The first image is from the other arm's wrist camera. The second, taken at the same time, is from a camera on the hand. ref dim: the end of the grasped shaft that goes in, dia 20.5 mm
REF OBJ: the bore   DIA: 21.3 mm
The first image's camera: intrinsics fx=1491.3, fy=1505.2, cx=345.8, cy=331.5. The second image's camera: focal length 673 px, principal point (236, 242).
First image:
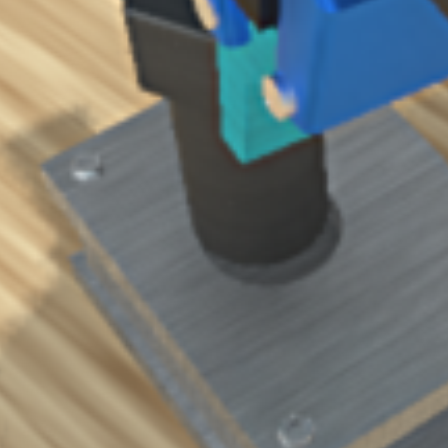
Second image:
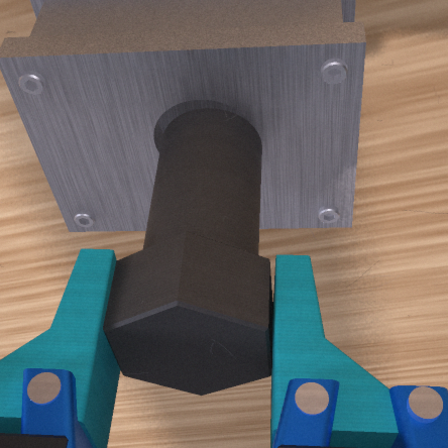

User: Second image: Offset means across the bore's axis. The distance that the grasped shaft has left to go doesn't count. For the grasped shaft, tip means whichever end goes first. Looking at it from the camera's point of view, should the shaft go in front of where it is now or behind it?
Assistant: behind
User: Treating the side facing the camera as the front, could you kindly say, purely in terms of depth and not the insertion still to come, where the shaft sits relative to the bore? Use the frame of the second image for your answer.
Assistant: In front of it
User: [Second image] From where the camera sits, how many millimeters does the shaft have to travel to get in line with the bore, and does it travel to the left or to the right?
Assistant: 2 mm, to the left
